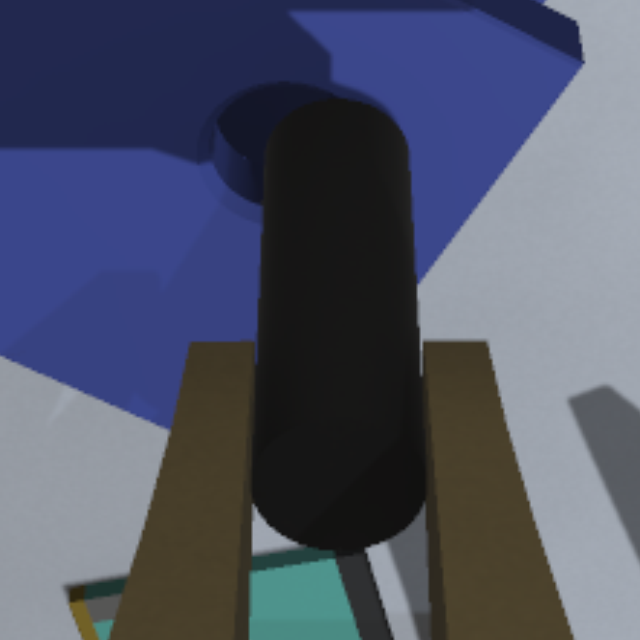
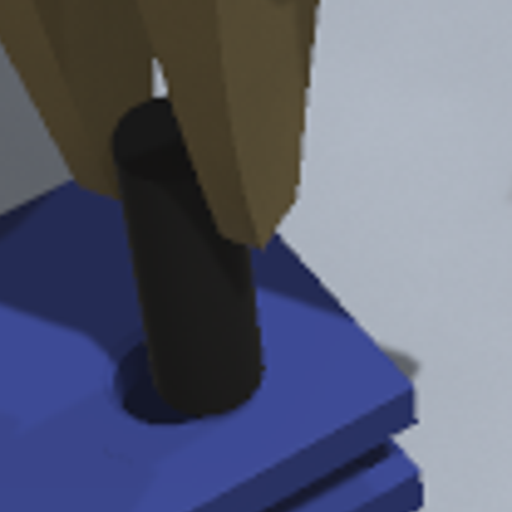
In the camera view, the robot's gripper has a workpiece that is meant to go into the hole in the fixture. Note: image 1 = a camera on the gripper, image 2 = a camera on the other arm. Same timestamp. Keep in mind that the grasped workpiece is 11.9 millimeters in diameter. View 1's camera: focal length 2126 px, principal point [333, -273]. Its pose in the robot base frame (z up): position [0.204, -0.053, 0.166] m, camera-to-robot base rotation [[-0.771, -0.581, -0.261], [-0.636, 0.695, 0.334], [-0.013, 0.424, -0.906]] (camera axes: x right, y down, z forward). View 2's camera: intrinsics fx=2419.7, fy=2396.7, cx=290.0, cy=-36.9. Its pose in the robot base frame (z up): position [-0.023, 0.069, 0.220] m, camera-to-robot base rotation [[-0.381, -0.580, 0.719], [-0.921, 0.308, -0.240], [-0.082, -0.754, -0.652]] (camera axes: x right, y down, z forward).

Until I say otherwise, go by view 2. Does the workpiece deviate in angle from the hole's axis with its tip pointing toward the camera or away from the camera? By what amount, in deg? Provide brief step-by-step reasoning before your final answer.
If it were straight, the workpiece would be seen about 40° from end-on
It's seen about 39° from end-on
Its rear end leans 40 - 39 = 1° toward the camera, so its tip points away from the camera
Final answer: away, 1°

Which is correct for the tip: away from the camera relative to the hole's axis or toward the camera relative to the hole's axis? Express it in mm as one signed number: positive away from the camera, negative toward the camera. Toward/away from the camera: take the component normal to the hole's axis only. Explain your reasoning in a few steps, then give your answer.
View 2: tip at [208, 370], hole at [170, 371]
View 1: tip at [337, 158], hole at [285, 155]
Let g be the gap along the axis, d the offset away from view 2's camera, and s the offset to the right in view 2
s ≈ 3.9 mm
In view 2 it looks -0.6 mm out along the axis: 0.64 g + 0.76 d - 0.01 s = -0.6
In view 1 it looks 0.0 mm out along the axis: 0.59 g - 0.61 d - 0.52 s = 0.0
Solving: g = 1.4 mm, d = -1.9 mm
Final answer: -1.9
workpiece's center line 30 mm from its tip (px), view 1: [338, 425]
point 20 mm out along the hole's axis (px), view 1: [276, 319]
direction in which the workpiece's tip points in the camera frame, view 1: [0.00, -0.43, 0.90]
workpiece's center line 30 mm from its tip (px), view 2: [178, 177]
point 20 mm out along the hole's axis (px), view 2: [148, 245]
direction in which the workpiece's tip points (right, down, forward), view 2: [0.07, 0.74, 0.66]
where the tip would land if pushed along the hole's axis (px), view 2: [209, 379]
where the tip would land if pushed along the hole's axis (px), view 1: [337, 148]

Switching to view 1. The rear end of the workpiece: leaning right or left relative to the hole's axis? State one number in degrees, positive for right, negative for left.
1

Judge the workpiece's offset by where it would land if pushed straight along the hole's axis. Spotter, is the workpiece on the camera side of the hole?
Yes

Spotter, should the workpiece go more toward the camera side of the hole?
No
